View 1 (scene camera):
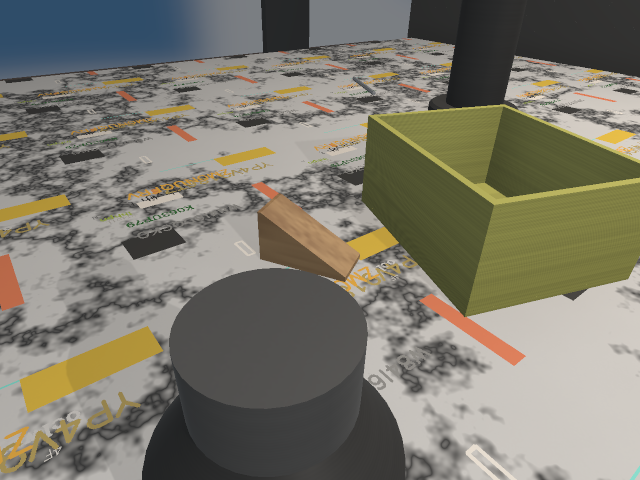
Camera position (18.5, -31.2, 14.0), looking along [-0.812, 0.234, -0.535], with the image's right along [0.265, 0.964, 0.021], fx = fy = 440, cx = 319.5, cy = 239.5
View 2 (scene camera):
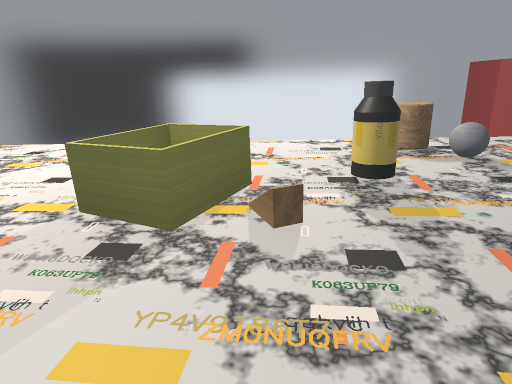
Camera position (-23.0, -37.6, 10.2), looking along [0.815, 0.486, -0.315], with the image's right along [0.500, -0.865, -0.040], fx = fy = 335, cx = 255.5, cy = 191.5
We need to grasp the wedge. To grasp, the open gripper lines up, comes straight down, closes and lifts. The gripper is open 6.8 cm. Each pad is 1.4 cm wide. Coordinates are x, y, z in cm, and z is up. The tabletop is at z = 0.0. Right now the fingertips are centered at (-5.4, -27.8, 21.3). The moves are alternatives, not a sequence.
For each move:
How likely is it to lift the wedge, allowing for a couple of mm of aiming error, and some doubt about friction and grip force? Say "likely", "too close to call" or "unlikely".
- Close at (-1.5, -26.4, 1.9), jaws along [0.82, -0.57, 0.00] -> likely
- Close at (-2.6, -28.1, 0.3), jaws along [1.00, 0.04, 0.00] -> unlikely
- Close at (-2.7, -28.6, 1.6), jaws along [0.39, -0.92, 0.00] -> unlikely
